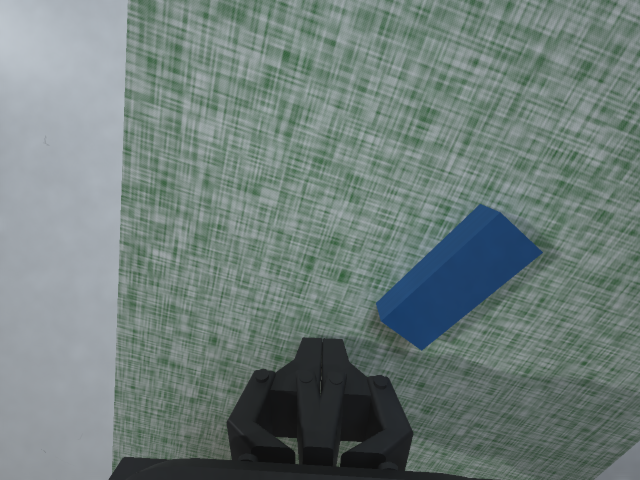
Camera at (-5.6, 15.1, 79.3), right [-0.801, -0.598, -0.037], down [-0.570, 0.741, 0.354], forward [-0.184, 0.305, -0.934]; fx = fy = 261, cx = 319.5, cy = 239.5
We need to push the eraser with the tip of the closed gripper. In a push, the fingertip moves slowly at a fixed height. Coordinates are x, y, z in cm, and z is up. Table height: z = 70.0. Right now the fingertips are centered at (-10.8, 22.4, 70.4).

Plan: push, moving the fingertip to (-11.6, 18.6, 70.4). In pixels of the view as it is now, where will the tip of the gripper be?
(395, 312)

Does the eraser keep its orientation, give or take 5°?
Yes
